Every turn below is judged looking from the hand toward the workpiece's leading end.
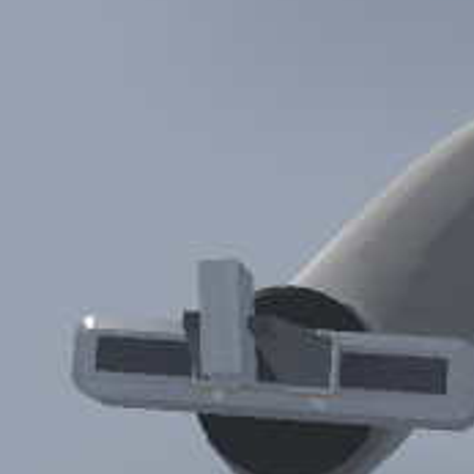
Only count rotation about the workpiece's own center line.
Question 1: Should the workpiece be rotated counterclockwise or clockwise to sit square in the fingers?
counterclockwise
